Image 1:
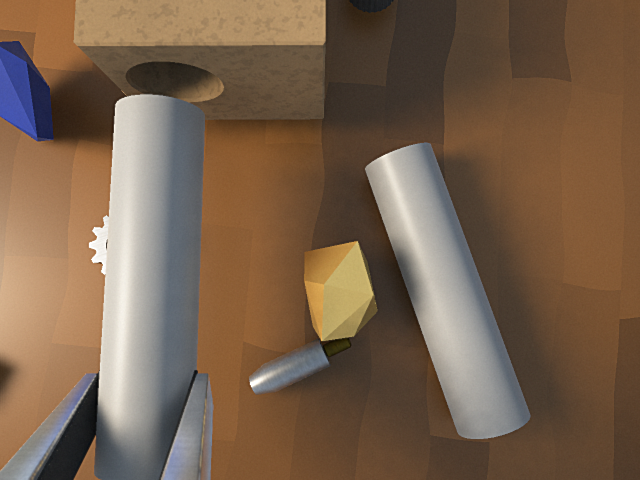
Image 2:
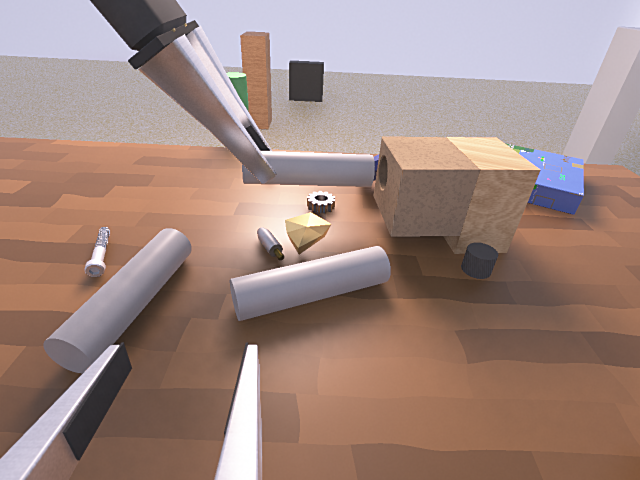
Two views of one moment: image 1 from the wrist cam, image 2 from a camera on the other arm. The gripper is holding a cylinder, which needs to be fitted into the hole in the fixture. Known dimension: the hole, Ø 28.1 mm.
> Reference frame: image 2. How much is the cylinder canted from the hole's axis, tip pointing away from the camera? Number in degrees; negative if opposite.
0
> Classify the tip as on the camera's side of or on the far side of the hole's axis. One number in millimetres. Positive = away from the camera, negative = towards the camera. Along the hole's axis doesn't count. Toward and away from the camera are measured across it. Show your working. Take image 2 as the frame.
Image 2: tip at (370, 171), hole at (382, 172)
Image 1: tip at (161, 113), hole at (176, 83)
Let g be the gap along the axis, d the offset away from image 2's camera, and s the offset downward in image 2
s ≈ -1.4 mm
In image 2 it looks 10.2 mm out along the axis: 0.97 g + 0.26 d = 10.2
In image 1 it looks -4.2 mm across the axis (right is positive): -0.75 d + 0.67 s = -4.2
Solving: g = 9.3 mm, d = 4.3 mm
Answer: 4.3
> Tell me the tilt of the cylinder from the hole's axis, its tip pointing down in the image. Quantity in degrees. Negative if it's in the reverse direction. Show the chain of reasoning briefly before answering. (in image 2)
Tip at (370, 171)
50 mm back along its center line: (312, 169)
If it were straight, that would be at (312, 170)
The difference has a component of 1.5 px up in the image
At about 1.21 px/mm, that's 1.5 / 1.21 = 1.2 mm
Its rear end leans asin(1.2 / 50) = 1° that way, so its tip points down in the image
Answer: 1
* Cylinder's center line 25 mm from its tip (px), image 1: (158, 189)
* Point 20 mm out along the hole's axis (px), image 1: (174, 144)
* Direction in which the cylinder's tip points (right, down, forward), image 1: [0.00, -0.99, 0.13]
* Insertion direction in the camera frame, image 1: [-0.01, -0.99, 0.10]
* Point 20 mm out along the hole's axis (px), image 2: (359, 172)
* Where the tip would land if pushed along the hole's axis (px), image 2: (381, 171)
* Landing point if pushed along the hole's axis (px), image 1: (162, 84)
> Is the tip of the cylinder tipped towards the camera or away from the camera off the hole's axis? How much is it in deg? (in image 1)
1° away
